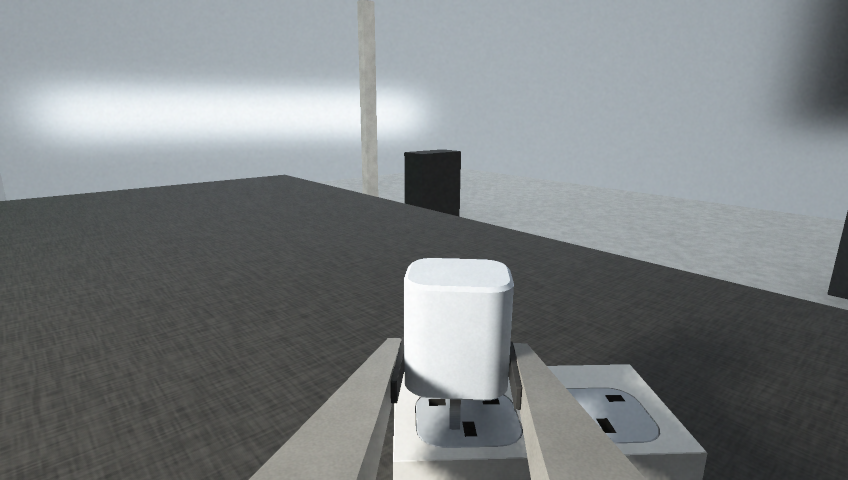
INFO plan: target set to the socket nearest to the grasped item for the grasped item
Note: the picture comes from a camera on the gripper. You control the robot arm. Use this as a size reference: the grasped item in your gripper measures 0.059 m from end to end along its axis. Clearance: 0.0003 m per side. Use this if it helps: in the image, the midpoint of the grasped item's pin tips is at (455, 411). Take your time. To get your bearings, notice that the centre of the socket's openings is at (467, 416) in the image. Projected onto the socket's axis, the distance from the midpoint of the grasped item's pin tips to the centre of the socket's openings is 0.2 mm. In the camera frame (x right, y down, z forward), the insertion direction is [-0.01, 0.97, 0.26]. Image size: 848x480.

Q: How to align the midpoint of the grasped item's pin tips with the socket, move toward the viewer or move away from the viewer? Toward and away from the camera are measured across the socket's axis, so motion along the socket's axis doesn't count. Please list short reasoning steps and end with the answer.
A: Tip at (455, 411), socket at (467, 416)
Gap along the axis ≈ 0.2 mm
Pushed straight in, it lands at (455, 411)
Its miss has a component of 4.0 px away from the viewer
Scale that way ≈ 1.58 px/mm
Offset = 4.0 / 1.58 = 2.5 mm
=> Toward
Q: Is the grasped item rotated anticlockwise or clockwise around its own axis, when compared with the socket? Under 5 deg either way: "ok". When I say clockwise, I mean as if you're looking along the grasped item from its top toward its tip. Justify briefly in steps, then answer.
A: Across its tip, its midline runs from (419, 409) to (491, 413)
Matched to the socket, that would run from (419, 412) to (490, 410)
So it's rolled about 7° clockwise
=> Clockwise
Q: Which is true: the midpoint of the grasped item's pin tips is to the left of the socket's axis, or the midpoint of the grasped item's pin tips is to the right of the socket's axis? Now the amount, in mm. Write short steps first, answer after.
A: Tip at (455, 411), socket at (467, 416)
Gap along the axis ≈ 0.2 mm
Pushed straight in, it lands at (455, 411)
Its miss has a component of 12.1 px to the left
Scale that way ≈ 2.55 px/mm
Offset = 12.1 / 2.55 = 4.7 mm
=> 4.7 mm left
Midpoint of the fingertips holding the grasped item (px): (456, 348)
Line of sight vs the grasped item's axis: 54 deg
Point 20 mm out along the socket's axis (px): (468, 370)
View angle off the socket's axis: 54 deg
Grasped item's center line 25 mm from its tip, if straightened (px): (456, 354)
